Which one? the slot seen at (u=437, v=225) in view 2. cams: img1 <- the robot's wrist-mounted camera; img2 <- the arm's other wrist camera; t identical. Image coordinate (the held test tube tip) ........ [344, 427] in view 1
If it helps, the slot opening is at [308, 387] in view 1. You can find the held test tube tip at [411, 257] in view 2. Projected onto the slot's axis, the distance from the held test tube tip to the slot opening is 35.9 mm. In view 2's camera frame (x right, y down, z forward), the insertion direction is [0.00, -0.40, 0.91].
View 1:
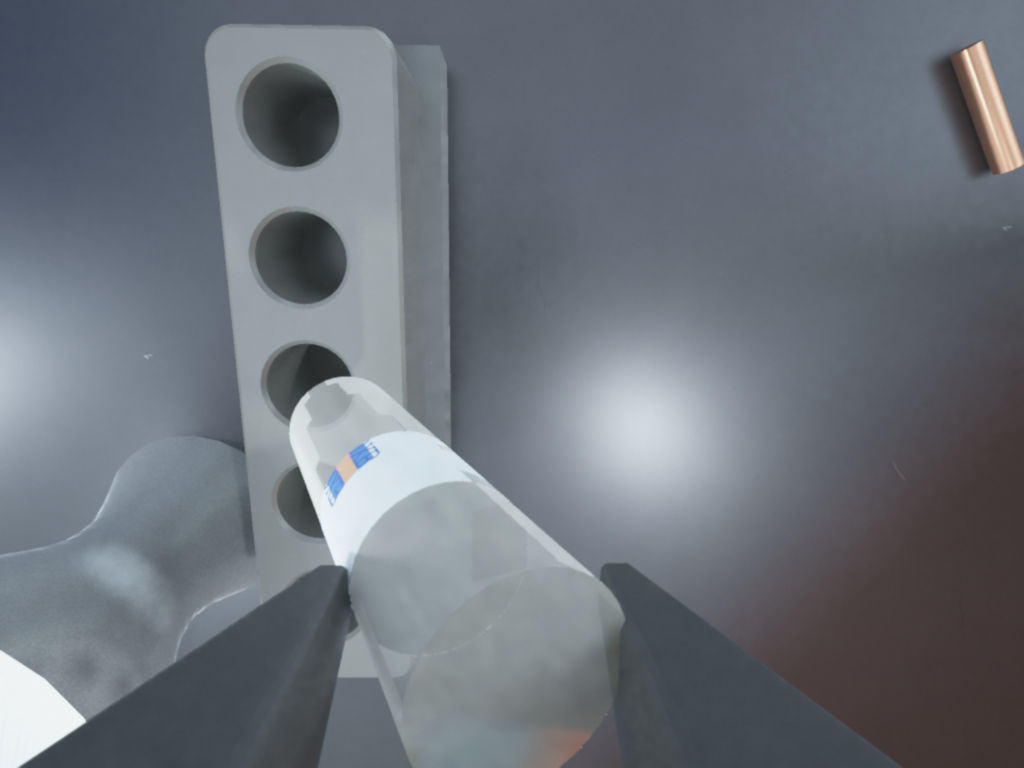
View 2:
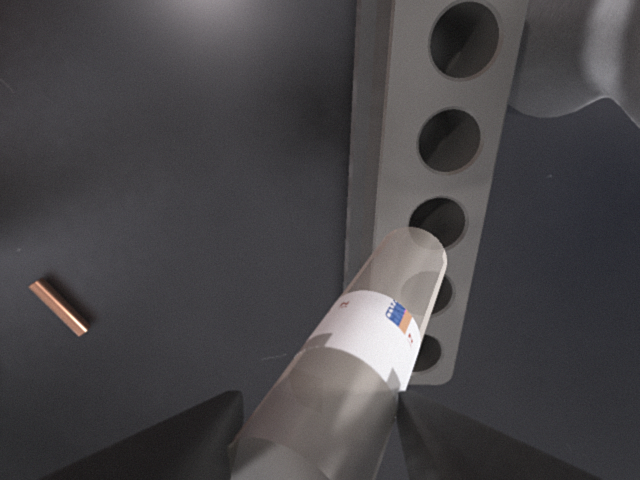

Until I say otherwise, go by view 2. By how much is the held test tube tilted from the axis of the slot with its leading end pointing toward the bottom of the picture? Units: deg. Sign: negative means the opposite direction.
-1.2

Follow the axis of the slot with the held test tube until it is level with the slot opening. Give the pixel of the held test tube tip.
[395, 223]

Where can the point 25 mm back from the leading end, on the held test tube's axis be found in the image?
[395, 289]

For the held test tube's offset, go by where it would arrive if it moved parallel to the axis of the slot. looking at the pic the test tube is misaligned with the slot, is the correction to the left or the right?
to the right

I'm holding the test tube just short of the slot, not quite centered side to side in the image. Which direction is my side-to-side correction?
Rightward.

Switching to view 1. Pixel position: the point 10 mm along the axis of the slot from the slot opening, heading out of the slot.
[297, 396]

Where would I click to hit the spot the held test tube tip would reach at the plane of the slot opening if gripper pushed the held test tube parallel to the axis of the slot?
[374, 389]

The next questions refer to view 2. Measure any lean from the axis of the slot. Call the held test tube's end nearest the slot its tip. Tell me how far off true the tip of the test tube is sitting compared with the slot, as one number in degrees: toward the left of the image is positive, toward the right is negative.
-25.1°

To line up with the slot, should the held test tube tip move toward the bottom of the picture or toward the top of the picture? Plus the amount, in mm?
0.9 mm down

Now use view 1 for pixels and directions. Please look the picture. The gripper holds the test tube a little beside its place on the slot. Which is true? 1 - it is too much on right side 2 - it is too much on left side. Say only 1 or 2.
1

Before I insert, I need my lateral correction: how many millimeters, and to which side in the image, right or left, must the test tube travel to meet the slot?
20.2 mm, left

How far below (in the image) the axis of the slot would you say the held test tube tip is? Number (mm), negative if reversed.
+0.8

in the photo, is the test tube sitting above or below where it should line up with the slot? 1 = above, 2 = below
2

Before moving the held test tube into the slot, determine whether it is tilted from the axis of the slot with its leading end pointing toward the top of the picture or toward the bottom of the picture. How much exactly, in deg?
1.3° down
